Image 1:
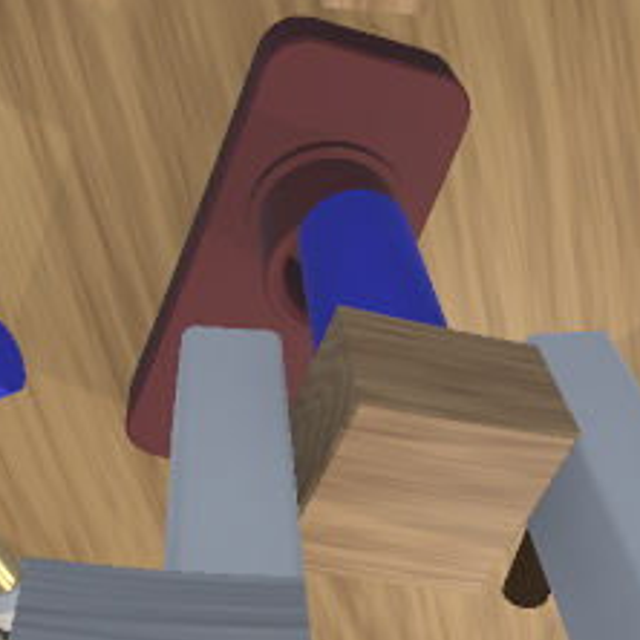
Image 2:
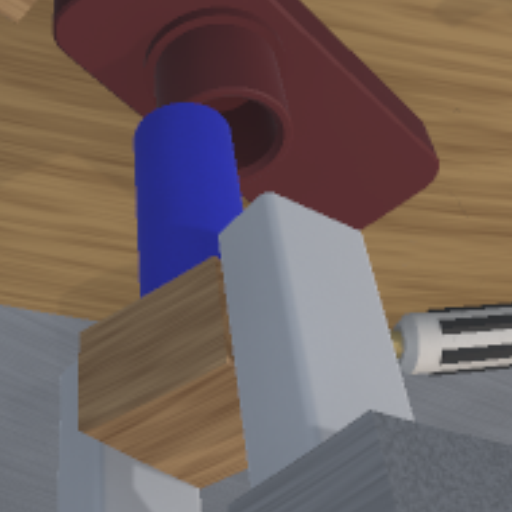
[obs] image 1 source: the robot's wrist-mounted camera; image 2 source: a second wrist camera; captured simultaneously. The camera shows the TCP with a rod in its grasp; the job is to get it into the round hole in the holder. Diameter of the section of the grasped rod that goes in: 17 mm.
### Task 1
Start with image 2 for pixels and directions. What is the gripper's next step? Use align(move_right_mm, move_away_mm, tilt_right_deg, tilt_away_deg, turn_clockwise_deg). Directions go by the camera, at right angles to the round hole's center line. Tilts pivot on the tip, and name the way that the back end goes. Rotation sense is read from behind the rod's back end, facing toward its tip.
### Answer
align(7.8, 6.9, 0, 0, 0)
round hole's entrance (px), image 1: (341, 277)
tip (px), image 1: (354, 239)
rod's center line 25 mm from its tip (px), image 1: (377, 328)
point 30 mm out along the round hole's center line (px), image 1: (365, 387)
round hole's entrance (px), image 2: (226, 140)
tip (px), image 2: (182, 139)
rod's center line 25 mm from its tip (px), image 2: (193, 243)
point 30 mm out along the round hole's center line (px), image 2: (245, 261)
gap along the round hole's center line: 6 mm
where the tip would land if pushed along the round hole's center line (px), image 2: (180, 118)
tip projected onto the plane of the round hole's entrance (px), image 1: (349, 221)
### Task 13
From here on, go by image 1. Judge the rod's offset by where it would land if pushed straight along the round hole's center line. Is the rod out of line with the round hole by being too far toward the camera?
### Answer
Yes
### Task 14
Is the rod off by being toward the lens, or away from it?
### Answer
Toward the lens, 10 mm.
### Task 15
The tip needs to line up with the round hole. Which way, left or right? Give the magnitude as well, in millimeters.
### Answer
3 mm left
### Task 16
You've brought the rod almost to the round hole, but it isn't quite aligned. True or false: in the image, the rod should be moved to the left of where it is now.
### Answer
True
